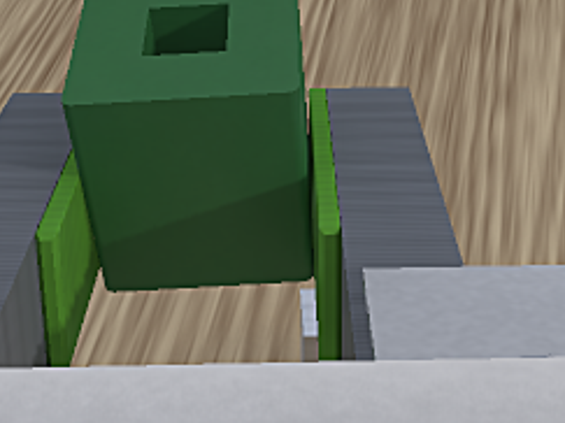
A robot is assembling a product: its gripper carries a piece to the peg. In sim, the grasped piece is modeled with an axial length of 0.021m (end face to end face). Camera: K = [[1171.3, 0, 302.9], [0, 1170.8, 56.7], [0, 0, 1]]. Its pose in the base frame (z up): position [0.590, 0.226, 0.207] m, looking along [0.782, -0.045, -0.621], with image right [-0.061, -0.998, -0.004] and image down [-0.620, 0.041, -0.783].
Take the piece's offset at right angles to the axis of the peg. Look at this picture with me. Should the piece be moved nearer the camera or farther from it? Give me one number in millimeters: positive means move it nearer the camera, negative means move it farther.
-2.8 mm
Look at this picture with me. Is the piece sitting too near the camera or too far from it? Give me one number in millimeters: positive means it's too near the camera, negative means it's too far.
+2.8 mm
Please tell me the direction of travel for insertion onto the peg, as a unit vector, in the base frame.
[0.00, 0.00, -1.00]
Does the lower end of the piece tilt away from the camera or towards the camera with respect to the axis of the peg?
Towards
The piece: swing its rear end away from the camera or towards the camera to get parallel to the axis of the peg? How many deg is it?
Towards, 1.8°
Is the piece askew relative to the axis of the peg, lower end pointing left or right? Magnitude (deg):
Right, 3.1°
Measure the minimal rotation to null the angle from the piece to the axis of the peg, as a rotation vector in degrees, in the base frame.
[3, -2, 0]
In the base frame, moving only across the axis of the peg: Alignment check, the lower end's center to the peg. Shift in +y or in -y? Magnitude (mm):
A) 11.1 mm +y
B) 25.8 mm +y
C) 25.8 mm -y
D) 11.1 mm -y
D
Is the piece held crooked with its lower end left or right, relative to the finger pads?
Right
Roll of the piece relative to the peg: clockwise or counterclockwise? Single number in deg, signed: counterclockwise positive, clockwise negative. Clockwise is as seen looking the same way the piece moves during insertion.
-2.2
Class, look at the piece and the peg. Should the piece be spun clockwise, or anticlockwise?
anticlockwise
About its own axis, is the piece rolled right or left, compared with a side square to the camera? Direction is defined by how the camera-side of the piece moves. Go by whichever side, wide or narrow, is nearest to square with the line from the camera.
Left
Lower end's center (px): (213, 214)
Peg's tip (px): (331, 310)
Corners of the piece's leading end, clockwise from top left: (125, 155), (309, 144), (314, 283), (104, 295)
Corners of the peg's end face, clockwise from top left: (300, 289), (358, 286), (363, 333), (303, 336)
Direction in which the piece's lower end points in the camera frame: [0.06, 0.80, 0.60]
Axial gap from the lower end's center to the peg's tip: 17.4 mm
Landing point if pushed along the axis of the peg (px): (222, 336)
